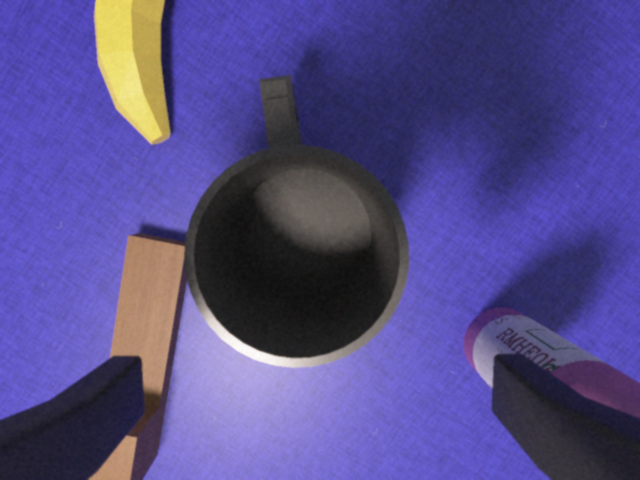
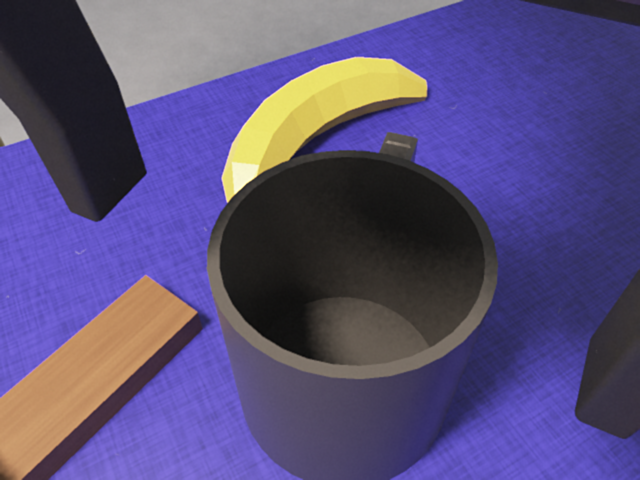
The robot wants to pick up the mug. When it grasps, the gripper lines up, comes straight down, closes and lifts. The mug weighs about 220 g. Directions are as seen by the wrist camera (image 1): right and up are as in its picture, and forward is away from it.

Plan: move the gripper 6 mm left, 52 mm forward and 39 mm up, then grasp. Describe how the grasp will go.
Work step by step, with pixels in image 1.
Open fingertips: [181, 251] and [426, 250]
Their height above the table: 61 mm
Way in: clear.
The fingers overlap it by 24 mm from their tips.
Width at the pads: 82 mm
Once gripped, the pads press on it head-on.
Weight: about 220 g
Center of mass: [300, 231], 7 mm horizontally from the middle of where it's gripped
The pads can hold that.
Answer: It's held firmly, and lifts cleanly.
